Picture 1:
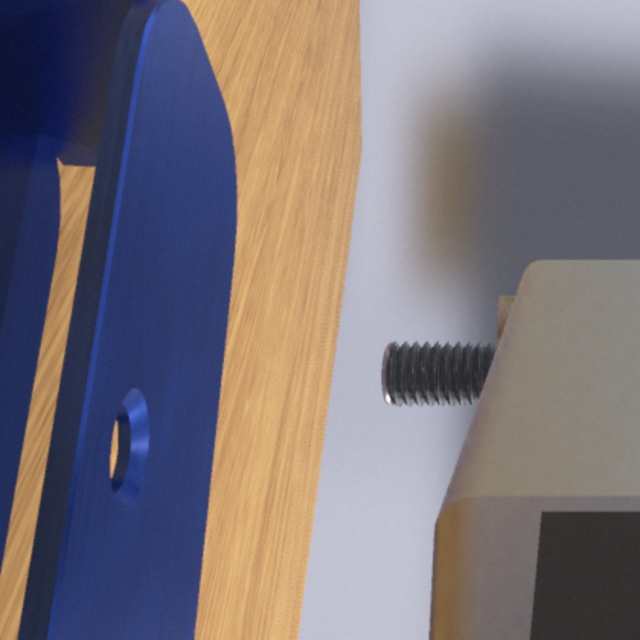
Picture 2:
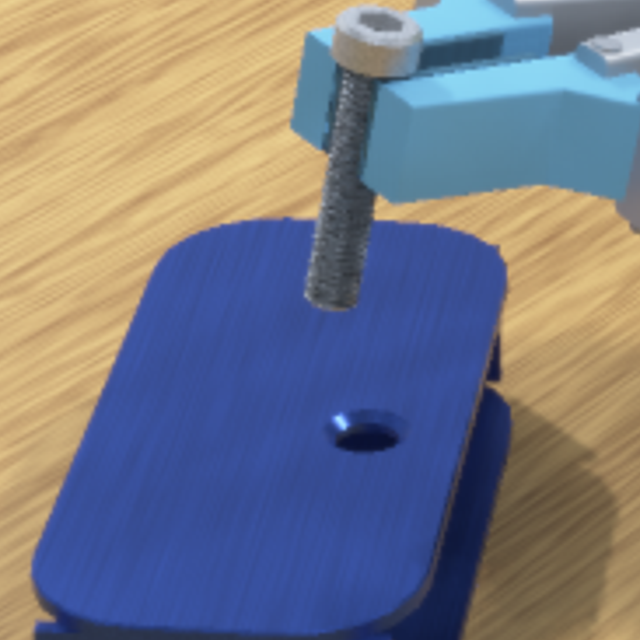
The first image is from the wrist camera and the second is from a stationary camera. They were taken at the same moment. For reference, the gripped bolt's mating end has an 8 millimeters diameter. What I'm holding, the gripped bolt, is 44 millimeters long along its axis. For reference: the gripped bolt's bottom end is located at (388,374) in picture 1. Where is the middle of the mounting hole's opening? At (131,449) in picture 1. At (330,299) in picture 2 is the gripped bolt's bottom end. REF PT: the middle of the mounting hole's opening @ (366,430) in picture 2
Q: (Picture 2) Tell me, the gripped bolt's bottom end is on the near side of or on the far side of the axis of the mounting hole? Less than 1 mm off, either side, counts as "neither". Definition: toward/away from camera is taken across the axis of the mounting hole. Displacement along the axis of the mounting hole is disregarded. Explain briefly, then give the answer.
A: Picture 2: leading end at (330,299), mounting hole at (366,430)
Picture 1: leading end at (388,374), mounting hole at (131,449)
Let g be the gap along the axis, d the offset away from picture 2's camera, and s the offset to the right in picture 2
s ≈ -4.3 mm
In picture 2 it looks 19.0 mm out along the axis: 0.87 g + 0.49 d = 19.0
In picture 1 it looks -8.9 mm across the axis (down is positive): 1.0 d + 0.01 s = -8.9
Solving: g = 26.8 mm, d = -8.9 mm
Answer: near side
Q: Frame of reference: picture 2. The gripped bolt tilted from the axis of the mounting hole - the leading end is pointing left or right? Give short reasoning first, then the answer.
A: Leading end at (330,299)
30 mm back along its center line: (364,111)
If it were straight, that would be at (321,109)
The difference has a component of 43.2 px right
At about 7.15 px/mm, that's 43.2 / 7.15 = 6.0 mm
Its tail end leans asin(6.0 / 30) = 12° that way, so its leading end points left
Answer: left
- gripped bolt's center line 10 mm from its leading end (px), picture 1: (472,374)
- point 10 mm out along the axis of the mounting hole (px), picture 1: (229,448)
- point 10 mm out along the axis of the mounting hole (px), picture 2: (363,371)
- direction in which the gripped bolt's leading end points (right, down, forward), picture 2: [-0.18, 0.86, 0.48]
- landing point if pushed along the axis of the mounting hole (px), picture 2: (338,461)
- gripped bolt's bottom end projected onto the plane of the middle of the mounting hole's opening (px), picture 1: (148,370)
